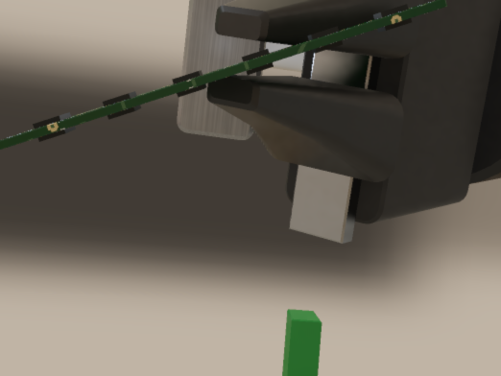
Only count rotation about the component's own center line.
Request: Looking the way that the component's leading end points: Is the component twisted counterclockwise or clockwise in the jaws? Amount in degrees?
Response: 25.6° clockwise
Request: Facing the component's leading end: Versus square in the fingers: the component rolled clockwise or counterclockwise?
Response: counterclockwise
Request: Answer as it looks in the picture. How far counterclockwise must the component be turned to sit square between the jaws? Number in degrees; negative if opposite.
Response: -25.6
